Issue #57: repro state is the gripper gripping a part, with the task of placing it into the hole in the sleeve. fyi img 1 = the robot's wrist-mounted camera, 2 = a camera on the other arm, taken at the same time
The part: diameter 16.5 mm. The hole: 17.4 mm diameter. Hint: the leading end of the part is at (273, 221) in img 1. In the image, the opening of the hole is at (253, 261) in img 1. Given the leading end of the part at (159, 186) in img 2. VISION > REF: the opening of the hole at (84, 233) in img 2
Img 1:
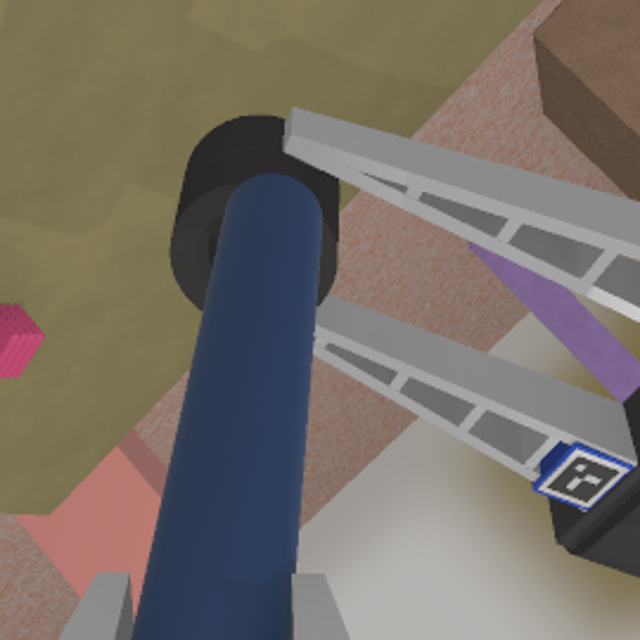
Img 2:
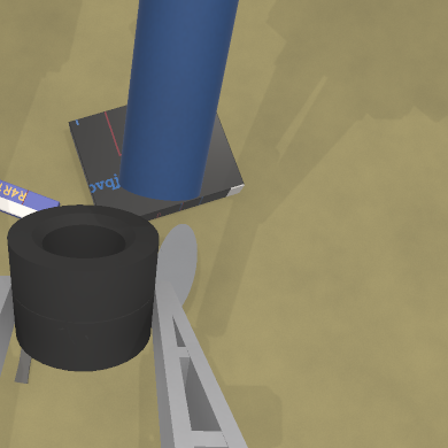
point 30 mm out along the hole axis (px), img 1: (240, 366)
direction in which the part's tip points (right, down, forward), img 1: [0.07, -0.73, 0.68]
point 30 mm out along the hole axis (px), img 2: (84, 78)
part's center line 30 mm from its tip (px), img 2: (185, 16)
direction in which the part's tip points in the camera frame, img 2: [-0.12, 0.87, 0.48]
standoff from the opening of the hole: 10.1 mm
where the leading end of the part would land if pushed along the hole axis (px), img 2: (155, 232)
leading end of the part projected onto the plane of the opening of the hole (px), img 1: (276, 189)
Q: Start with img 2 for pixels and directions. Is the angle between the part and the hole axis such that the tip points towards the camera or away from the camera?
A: towards
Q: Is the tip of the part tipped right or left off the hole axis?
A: left
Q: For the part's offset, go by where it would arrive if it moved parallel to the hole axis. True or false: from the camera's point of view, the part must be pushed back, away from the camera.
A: False
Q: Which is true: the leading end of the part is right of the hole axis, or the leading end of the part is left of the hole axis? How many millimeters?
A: right, 14.9 mm
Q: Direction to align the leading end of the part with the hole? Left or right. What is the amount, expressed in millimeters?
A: left, 14.9 mm
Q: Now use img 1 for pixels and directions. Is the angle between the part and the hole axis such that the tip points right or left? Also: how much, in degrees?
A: right, 1°
